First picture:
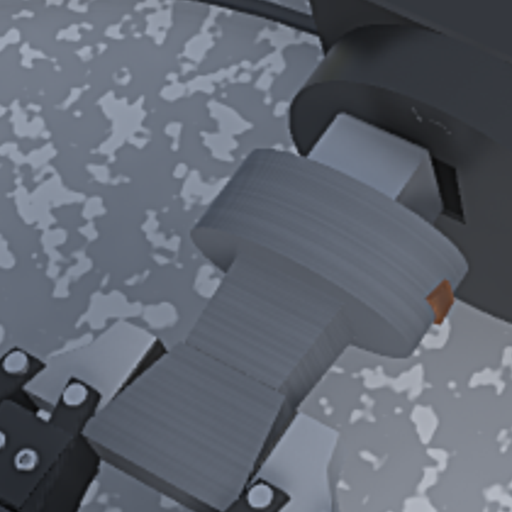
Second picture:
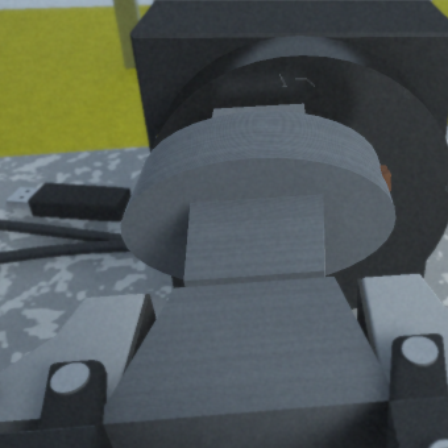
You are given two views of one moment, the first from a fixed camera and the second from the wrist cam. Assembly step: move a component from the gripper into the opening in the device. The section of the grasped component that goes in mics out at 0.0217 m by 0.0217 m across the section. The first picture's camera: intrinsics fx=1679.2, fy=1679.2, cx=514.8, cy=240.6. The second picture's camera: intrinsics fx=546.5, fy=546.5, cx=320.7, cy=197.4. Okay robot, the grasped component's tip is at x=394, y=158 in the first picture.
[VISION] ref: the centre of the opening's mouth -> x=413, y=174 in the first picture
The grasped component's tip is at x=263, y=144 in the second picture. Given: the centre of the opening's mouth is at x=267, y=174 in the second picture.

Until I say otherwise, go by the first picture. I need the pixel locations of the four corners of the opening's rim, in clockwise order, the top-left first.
x=362, y=126, x=451, y=168, x=461, y=220, x=377, y=180
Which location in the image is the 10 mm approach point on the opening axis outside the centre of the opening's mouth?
x=388, y=209
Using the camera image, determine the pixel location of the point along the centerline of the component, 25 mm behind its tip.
x=328, y=251
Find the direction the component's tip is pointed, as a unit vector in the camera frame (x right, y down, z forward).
[0.50, -0.77, 0.39]
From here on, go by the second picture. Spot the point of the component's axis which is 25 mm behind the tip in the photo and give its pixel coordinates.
x=261, y=197
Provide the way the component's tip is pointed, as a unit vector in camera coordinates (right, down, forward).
[-0.07, -0.54, 0.84]
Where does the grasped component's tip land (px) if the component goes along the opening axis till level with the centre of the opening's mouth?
x=263, y=137
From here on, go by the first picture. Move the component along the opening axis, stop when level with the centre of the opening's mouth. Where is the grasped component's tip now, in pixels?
x=403, y=145
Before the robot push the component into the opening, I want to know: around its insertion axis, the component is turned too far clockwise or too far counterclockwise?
Too far counterclockwise
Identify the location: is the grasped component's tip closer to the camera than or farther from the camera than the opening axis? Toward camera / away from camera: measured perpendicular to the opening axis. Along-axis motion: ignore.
Closer
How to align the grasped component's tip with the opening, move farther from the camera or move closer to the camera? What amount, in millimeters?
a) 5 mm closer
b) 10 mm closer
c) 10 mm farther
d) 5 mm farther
c
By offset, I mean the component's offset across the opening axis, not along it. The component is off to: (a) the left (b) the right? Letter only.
a
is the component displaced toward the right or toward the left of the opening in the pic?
toward the left
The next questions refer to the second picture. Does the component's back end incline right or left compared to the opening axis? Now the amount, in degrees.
0 degrees
